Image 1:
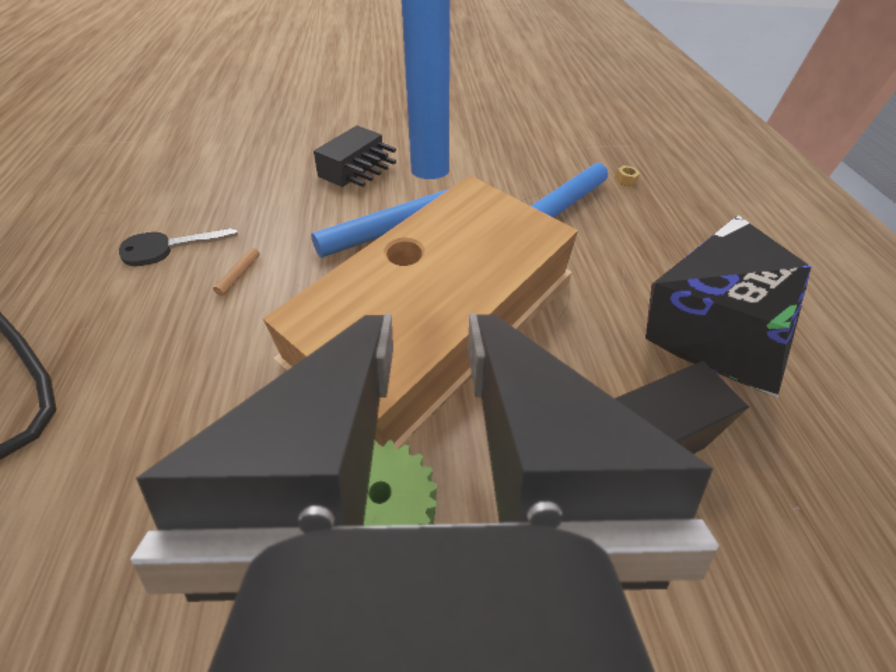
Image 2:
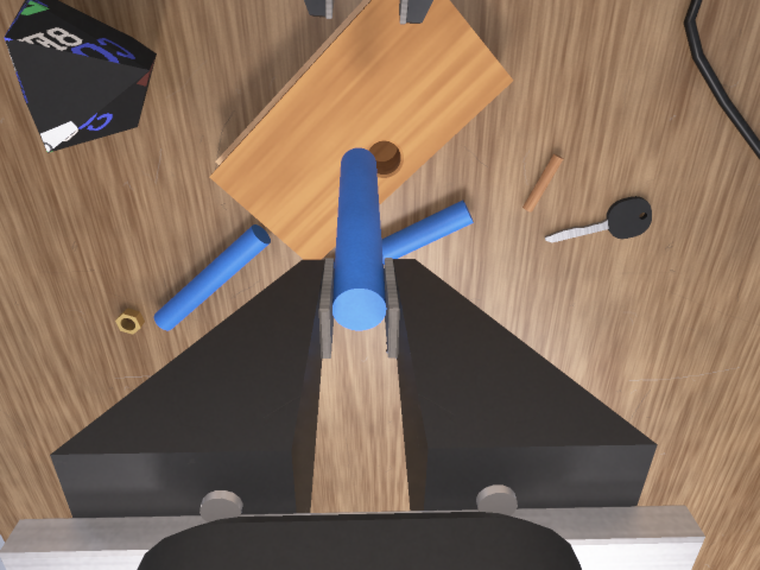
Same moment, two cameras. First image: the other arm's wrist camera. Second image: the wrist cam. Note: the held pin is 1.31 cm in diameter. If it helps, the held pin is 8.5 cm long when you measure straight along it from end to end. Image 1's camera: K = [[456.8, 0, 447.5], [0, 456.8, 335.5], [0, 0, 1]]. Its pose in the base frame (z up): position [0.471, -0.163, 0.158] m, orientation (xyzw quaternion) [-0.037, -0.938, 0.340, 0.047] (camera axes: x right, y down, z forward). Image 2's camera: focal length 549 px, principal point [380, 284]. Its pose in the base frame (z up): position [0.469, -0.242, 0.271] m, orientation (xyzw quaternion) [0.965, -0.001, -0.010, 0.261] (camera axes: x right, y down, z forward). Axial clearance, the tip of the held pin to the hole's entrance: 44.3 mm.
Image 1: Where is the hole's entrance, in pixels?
[404, 251]
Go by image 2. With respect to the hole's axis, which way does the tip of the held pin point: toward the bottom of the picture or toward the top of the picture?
up
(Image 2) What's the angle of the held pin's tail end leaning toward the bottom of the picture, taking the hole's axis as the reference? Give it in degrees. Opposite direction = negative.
+9
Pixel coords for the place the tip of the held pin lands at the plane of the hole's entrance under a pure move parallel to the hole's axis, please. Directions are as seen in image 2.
[358, 138]
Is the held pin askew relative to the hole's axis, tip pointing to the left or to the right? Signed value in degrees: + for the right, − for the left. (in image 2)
0
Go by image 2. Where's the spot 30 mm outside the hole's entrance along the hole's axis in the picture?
[387, 177]
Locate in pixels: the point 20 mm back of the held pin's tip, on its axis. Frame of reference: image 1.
[428, 107]
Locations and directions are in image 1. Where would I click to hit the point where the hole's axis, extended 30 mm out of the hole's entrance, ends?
[399, 191]
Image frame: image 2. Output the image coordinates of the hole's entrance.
[384, 158]
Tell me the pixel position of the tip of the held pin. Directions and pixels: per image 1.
[430, 170]
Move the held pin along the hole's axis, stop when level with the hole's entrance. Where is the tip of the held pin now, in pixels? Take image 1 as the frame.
[431, 265]
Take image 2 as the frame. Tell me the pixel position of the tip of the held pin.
[358, 164]
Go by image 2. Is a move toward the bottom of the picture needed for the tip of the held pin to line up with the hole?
yes
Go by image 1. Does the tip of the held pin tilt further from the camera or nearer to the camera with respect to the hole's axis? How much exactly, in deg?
9° nearer
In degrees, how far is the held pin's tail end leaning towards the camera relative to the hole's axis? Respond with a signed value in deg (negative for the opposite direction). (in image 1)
-9
